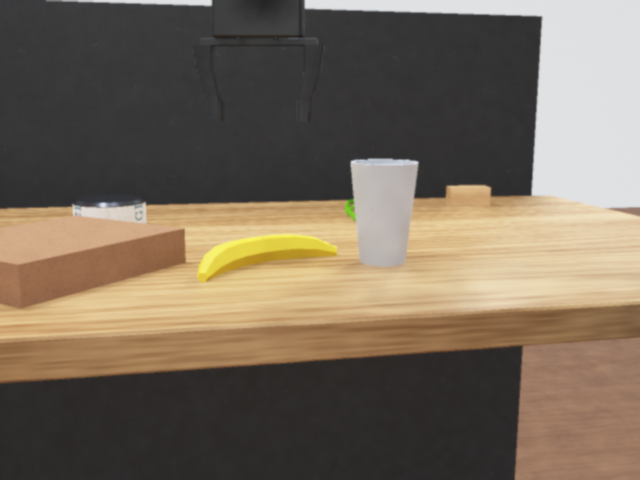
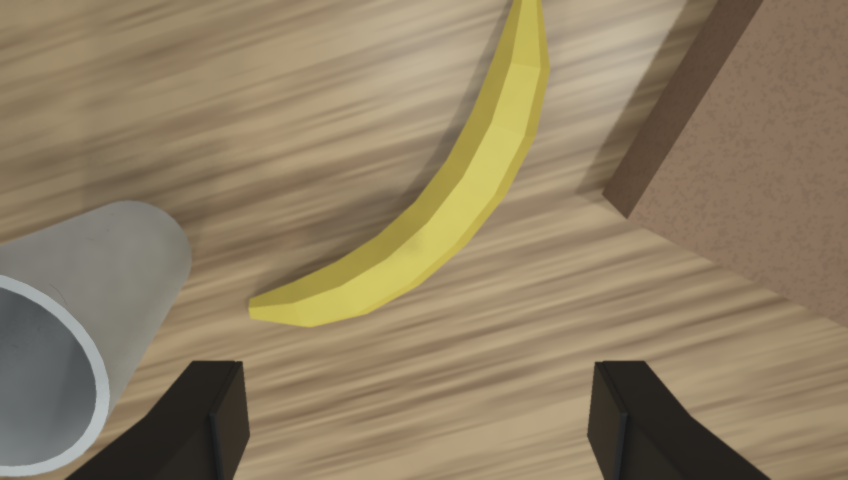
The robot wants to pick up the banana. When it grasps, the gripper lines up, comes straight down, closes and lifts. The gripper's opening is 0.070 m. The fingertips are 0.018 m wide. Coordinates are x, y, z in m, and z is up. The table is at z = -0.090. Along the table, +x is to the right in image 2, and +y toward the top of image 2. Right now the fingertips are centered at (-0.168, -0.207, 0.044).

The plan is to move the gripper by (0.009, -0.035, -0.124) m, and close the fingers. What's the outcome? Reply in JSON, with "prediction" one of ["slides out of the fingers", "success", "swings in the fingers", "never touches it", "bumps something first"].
{"prediction": "bumps something first"}

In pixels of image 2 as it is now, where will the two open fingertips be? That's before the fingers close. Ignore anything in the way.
(354, 299) and (528, 299)
